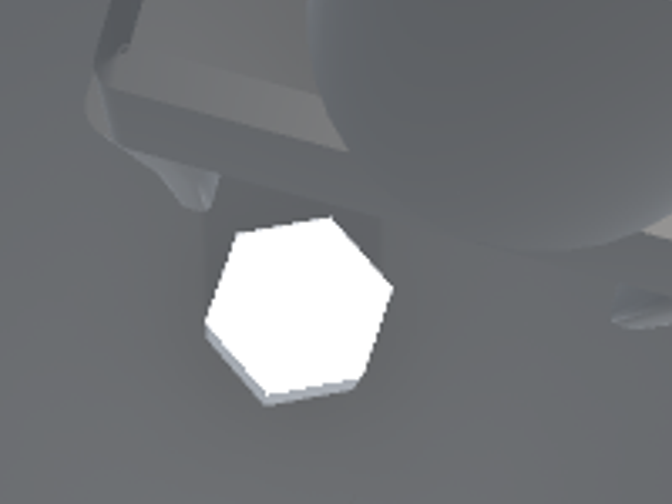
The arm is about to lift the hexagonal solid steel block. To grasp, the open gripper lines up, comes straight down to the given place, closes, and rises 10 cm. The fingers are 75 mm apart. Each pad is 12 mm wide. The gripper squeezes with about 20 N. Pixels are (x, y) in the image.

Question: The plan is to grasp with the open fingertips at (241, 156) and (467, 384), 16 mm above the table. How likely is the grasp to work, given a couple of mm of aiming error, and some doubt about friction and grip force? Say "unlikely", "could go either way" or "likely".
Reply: could go either way
